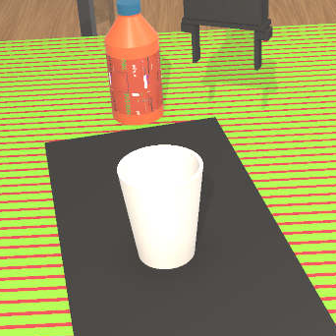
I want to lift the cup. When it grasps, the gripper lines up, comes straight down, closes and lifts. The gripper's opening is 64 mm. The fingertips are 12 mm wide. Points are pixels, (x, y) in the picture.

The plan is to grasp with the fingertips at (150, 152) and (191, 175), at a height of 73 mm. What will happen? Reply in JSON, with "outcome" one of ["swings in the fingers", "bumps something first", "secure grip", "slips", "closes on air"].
{"outcome": "bumps something first"}
